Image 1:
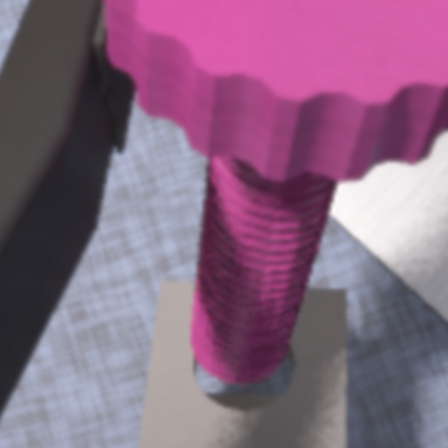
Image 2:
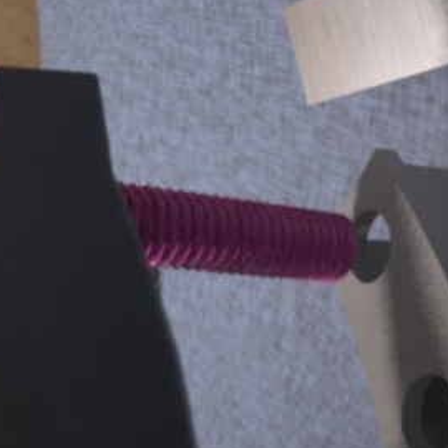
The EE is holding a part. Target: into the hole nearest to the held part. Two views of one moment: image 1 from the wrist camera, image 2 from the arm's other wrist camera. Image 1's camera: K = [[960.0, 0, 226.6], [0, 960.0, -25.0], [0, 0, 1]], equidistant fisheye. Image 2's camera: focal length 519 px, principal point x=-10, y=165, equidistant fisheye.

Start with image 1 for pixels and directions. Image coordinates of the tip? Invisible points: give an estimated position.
x=238, y=341
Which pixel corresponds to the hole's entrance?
x=244, y=363
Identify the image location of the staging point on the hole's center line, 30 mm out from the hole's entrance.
x=241, y=299
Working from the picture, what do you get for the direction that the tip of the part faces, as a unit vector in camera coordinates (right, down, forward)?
[-0.07, 0.71, 0.70]
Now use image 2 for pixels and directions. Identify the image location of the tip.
x=337, y=248
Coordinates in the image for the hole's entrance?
x=367, y=246
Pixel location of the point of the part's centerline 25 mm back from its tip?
x=268, y=240
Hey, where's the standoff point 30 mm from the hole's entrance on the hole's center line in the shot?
x=285, y=244
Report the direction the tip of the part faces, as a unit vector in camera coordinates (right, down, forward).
[0.99, 0.14, 0.02]
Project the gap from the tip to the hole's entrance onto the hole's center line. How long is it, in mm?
11.4 mm
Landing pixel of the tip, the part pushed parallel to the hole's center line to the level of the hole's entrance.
x=366, y=248
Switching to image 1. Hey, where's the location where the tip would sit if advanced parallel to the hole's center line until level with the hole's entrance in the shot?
x=239, y=363
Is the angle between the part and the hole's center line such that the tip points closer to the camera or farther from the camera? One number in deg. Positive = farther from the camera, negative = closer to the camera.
1
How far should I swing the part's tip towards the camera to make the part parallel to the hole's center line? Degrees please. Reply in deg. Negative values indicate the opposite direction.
1
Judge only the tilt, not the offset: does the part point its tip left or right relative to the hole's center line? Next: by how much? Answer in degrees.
6° left
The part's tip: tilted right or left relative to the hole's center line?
Left
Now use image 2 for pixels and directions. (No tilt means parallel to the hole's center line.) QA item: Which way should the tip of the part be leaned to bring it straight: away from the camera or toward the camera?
The tip should be leaned 5° toward the camera.
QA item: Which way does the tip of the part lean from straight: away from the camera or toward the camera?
The tip leans 5° away from the camera.
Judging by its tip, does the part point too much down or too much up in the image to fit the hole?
down
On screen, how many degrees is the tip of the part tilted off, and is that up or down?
4°, down
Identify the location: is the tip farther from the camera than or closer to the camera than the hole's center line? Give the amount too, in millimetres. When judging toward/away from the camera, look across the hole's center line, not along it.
0.6 mm farther
